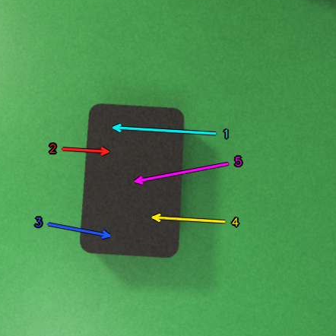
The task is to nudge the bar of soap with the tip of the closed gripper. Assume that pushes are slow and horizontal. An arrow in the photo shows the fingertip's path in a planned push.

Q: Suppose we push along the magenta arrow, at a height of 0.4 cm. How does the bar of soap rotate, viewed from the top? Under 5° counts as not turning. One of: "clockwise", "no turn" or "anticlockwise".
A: no turn
